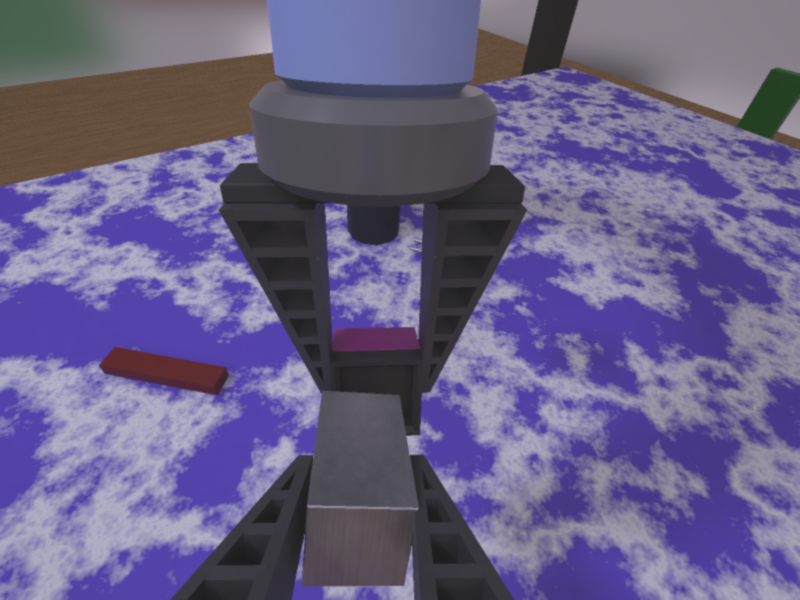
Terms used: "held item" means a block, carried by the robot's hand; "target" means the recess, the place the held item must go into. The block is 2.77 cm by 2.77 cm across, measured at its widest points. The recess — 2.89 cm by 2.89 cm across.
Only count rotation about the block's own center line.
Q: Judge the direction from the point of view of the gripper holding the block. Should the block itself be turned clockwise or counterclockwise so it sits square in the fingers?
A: counterclockwise

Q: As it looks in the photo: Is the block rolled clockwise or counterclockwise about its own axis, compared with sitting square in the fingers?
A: clockwise
